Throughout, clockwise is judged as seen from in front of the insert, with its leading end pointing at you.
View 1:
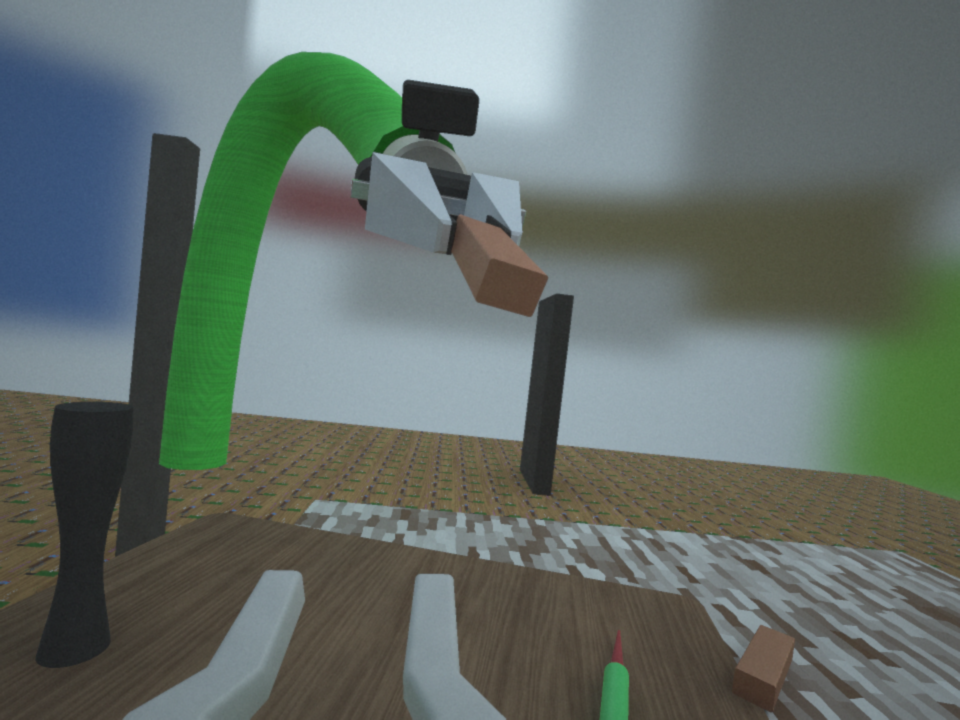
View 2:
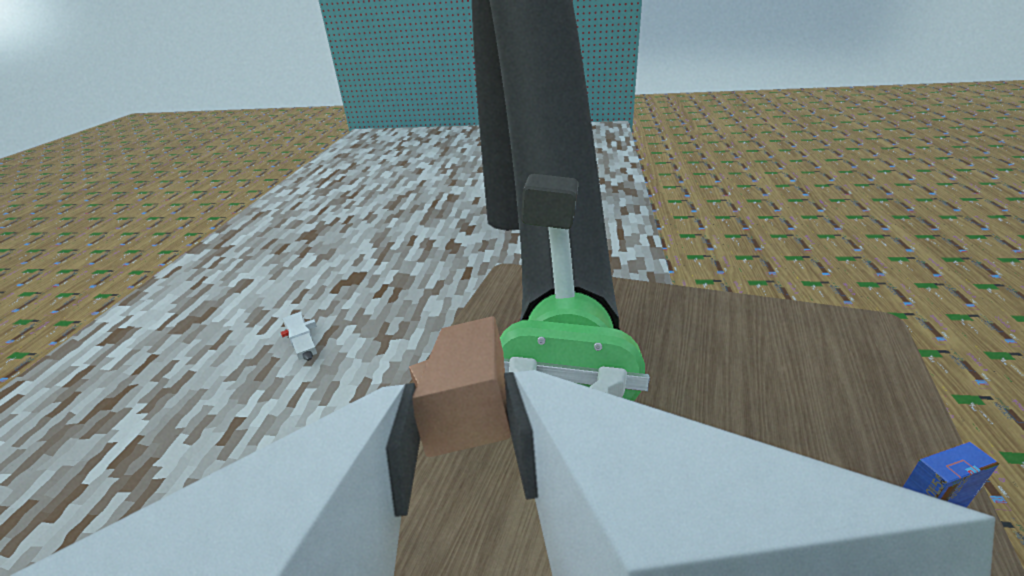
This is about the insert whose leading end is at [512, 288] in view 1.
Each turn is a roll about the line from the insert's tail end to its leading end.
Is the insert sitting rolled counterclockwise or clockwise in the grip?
clockwise

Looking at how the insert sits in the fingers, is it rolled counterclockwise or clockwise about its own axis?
clockwise

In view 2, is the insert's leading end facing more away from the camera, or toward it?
away
